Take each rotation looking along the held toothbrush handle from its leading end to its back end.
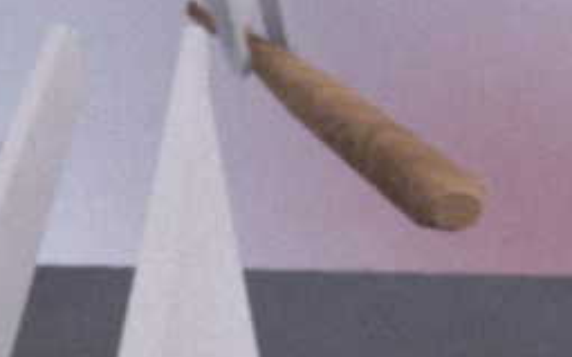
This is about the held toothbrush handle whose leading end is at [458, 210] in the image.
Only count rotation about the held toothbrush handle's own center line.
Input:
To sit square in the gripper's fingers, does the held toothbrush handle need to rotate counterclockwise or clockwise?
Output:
Counterclockwise

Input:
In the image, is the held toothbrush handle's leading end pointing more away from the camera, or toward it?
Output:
Toward
